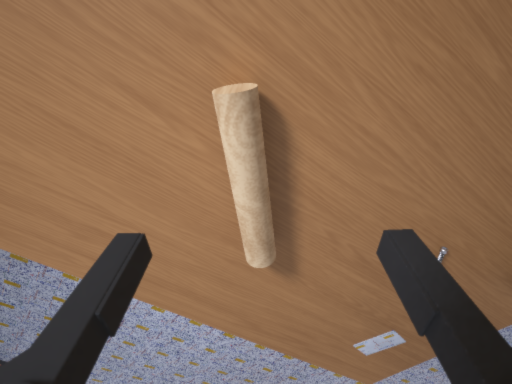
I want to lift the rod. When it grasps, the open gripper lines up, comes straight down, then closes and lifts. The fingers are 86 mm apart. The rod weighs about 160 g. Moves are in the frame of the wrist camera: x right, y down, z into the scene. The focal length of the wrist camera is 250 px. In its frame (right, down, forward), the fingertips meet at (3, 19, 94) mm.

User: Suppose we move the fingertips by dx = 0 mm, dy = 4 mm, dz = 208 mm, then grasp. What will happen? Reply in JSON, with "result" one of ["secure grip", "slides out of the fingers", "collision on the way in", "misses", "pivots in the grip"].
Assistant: {"result": "secure grip"}

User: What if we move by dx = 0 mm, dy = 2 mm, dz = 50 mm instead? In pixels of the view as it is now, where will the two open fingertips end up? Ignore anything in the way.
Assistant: (186, 228) and (335, 226)

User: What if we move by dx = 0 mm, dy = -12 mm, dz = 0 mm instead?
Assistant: (149, 211) and (379, 208)
